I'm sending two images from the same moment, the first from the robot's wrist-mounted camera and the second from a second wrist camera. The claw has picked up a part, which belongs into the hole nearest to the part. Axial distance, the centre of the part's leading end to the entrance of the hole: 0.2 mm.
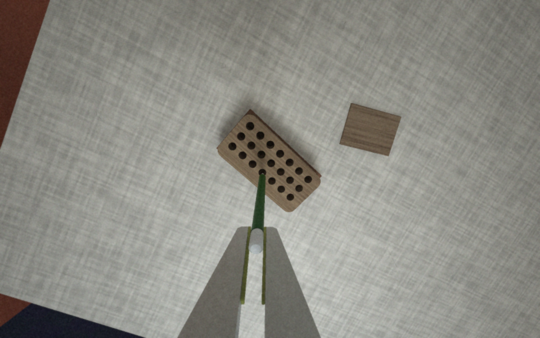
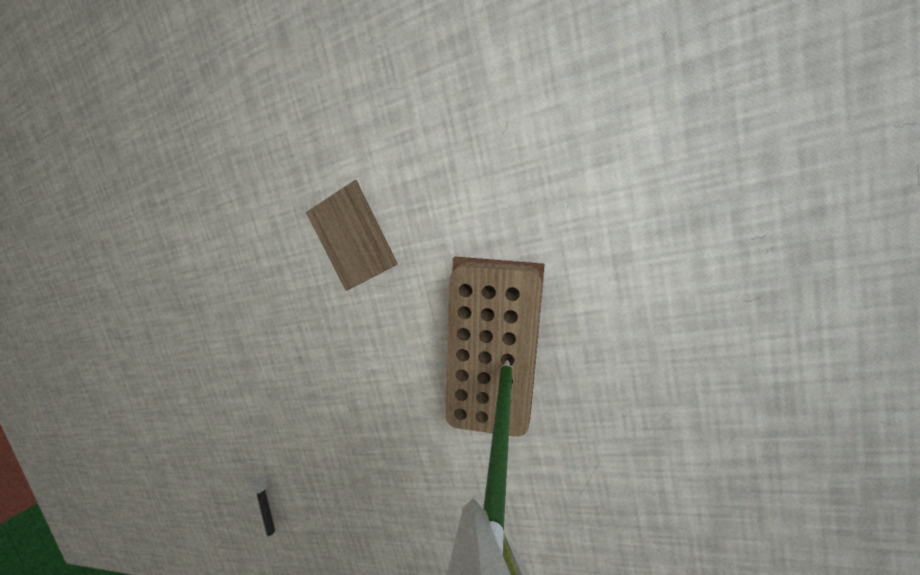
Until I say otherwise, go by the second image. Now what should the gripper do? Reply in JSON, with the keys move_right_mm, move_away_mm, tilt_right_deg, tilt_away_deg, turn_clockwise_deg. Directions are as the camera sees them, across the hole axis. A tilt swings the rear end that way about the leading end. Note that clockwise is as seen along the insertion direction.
{"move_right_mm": 0.1, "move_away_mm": 0.7, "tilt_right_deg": 0, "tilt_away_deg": 0, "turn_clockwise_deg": 0}
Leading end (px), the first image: (262, 173)
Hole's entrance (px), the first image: (262, 172)
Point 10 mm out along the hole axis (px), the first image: (262, 174)
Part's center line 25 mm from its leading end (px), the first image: (262, 179)
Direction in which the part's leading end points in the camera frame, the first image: [-0.01, -0.25, 0.97]
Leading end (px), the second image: (507, 359)
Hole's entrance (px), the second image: (507, 360)
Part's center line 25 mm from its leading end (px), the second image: (506, 375)
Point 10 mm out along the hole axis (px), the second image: (507, 366)
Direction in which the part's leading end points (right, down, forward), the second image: [0.17, -0.22, 0.96]
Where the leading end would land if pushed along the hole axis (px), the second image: (507, 359)
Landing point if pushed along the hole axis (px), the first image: (262, 173)
